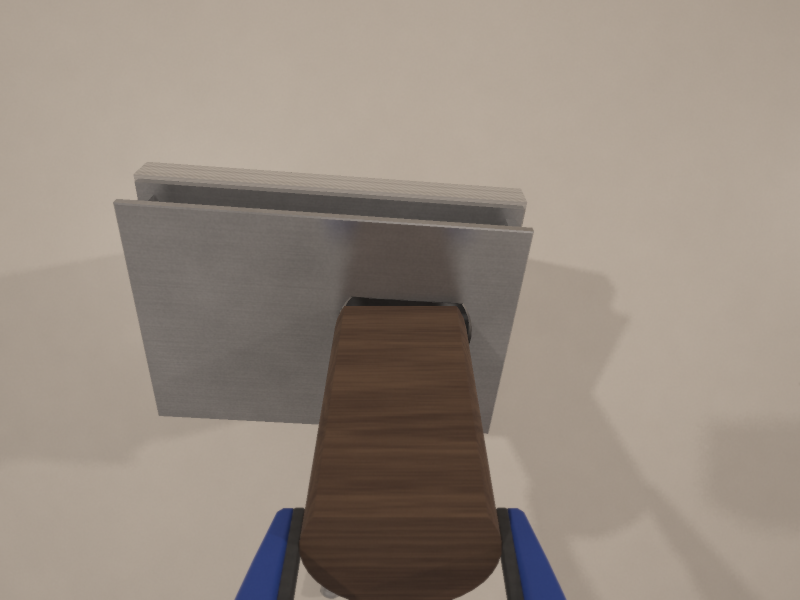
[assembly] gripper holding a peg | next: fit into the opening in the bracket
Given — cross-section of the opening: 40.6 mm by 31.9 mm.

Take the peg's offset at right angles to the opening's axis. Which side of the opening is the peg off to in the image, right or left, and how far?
Left, 1.1 mm
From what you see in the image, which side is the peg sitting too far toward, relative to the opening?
The left
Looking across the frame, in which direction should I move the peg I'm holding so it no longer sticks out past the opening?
To the right.
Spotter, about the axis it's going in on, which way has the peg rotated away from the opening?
Counterclockwise
